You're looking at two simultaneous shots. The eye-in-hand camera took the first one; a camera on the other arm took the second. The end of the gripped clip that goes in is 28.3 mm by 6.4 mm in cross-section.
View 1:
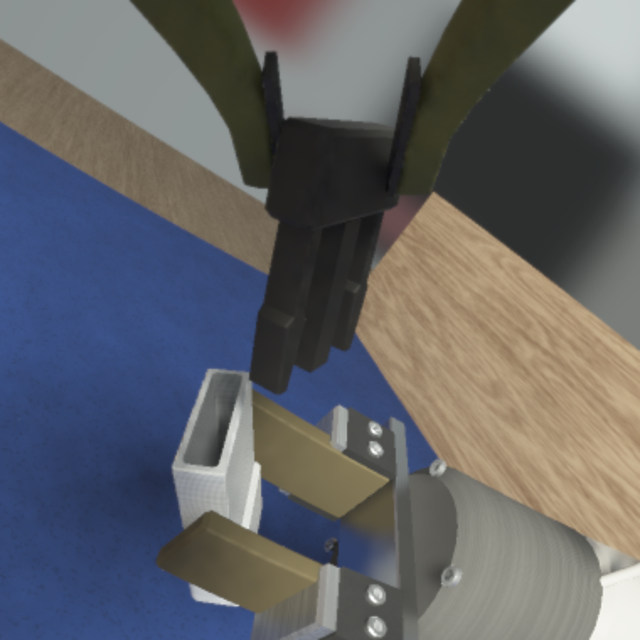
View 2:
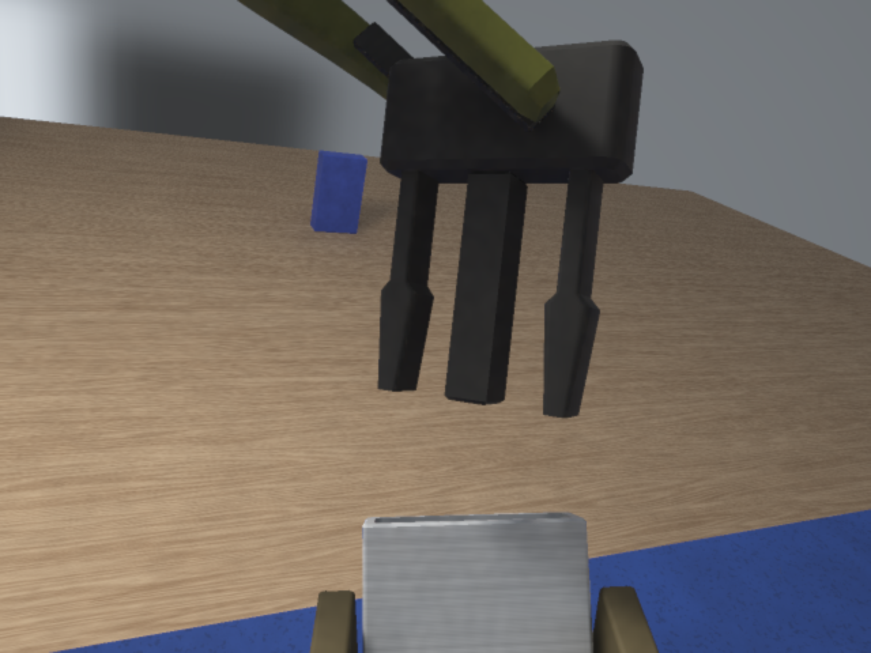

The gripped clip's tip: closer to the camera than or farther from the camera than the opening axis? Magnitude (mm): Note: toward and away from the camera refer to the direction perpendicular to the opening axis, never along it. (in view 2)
Closer, 17.6 mm

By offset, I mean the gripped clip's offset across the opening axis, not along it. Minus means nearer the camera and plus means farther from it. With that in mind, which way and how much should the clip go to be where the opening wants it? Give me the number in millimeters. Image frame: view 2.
+17.6 mm

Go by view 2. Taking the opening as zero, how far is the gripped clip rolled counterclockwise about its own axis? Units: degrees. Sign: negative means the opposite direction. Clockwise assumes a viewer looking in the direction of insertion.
-29

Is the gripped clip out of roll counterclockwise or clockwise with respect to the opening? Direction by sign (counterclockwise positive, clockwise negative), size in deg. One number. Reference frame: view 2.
-29

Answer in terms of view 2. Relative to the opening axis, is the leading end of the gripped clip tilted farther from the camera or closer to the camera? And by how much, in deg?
Farther, 9 degrees

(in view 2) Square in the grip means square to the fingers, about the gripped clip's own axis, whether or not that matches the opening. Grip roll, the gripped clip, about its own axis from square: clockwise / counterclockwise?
Clockwise

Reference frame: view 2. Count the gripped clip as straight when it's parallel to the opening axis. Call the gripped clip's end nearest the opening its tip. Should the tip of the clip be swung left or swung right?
It should be swung right.

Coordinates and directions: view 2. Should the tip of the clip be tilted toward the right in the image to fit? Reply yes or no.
yes
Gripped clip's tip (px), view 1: (303, 362)
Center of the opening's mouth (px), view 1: (215, 415)
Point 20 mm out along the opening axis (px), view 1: (208, 334)
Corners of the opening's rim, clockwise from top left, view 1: (213, 371), (243, 374), (218, 467), (181, 463)
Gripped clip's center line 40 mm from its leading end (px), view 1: (352, 146)
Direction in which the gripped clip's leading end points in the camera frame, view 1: [-0.19, 0.96, 0.20]
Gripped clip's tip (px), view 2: (474, 401)
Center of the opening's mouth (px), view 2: (471, 517)
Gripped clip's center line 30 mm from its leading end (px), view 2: (500, 167)
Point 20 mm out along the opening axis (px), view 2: (468, 383)
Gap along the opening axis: 16.2 mm
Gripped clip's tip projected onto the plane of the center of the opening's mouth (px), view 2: (478, 533)
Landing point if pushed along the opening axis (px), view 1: (301, 426)

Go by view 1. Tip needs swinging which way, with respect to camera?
Away from the camera.

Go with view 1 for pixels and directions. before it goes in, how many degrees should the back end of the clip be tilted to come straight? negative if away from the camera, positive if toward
+5°
